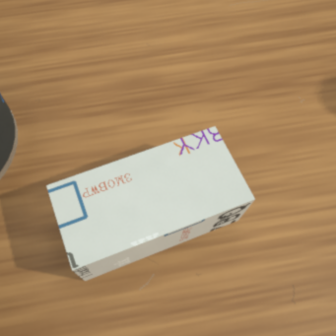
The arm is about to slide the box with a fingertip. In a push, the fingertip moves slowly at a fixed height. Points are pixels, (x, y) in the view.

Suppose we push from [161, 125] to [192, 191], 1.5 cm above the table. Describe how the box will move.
It slides, and turns clockwise by about 40° (seen from above).
